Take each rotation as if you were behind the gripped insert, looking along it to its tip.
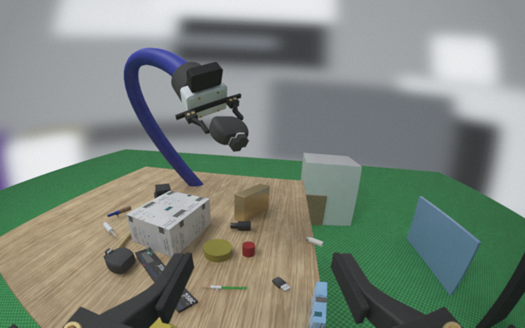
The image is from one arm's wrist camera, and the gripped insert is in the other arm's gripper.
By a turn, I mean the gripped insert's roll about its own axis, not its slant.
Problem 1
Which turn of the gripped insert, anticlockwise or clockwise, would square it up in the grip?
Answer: clockwise
